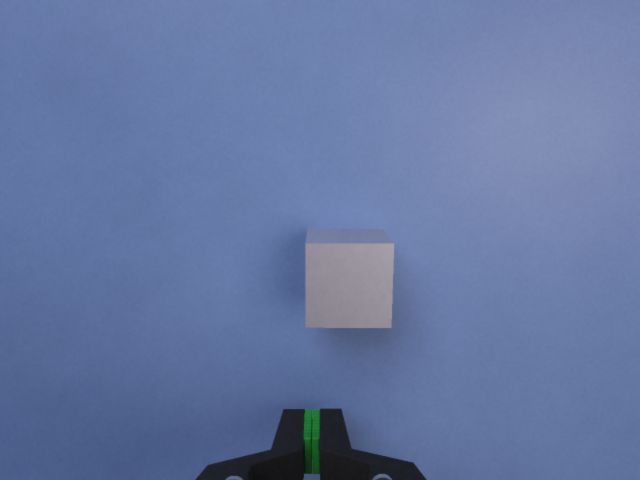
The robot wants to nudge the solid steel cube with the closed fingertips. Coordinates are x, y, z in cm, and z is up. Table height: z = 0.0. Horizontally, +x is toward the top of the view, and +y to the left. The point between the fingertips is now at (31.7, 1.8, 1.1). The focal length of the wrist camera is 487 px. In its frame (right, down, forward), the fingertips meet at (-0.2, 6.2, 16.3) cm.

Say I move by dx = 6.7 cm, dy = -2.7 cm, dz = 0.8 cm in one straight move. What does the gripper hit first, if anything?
The solid steel cube

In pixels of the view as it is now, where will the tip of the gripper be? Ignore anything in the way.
(403, 233)
